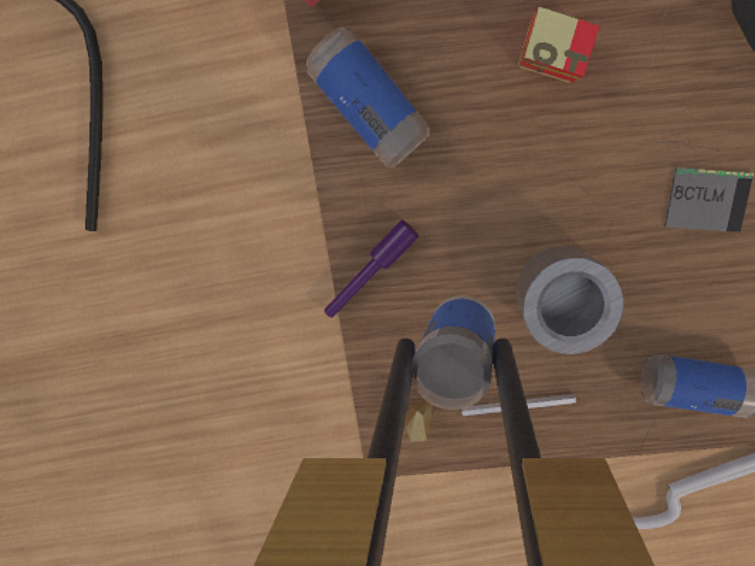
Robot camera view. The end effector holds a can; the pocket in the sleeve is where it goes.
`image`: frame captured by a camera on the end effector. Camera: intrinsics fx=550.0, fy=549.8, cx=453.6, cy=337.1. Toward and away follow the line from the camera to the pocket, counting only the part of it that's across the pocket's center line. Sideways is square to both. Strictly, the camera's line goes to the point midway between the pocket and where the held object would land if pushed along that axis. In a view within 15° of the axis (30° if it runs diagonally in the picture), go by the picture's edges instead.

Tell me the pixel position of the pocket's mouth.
[573, 307]
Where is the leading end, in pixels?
[463, 324]
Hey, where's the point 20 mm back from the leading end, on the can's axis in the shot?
[458, 343]
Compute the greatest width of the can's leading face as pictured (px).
52 px
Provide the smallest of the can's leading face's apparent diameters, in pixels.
49 px
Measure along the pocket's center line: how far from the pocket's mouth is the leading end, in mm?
23 mm
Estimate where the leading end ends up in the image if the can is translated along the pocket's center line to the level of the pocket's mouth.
[462, 307]
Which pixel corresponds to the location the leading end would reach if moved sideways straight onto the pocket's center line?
[586, 324]
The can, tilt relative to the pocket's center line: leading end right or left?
Right
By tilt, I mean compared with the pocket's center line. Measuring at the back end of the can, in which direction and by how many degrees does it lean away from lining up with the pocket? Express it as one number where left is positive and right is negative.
+5°
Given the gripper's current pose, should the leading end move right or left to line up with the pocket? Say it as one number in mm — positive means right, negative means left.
40
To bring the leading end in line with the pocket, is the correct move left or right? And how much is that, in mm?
Right, 40 mm
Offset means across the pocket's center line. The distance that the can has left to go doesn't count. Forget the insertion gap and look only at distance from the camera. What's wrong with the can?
Too close to the camera.
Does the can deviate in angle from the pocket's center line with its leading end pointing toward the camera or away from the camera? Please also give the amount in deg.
Away, 2°
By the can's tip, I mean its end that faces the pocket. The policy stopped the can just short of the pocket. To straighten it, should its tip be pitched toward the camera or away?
Its tip should be pitched toward the camera.
